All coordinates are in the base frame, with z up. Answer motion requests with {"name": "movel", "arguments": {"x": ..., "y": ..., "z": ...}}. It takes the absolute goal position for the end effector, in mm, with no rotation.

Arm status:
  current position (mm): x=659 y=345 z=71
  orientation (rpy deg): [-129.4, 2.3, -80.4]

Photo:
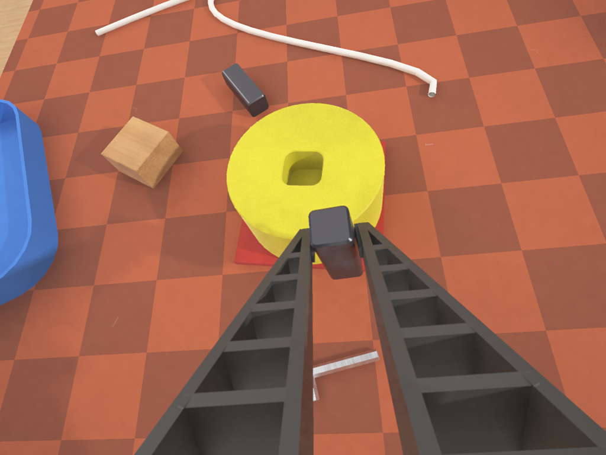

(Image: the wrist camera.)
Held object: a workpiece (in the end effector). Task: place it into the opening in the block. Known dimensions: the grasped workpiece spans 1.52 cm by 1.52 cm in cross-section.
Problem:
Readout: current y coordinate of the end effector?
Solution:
345 mm

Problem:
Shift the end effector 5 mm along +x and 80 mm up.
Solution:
{"name": "movel", "arguments": {"x": 664, "y": 345, "z": 151}}

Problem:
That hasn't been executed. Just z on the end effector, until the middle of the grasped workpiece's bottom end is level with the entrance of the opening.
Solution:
{"name": "movel", "arguments": {"x": 659, "y": 345, "z": 67}}
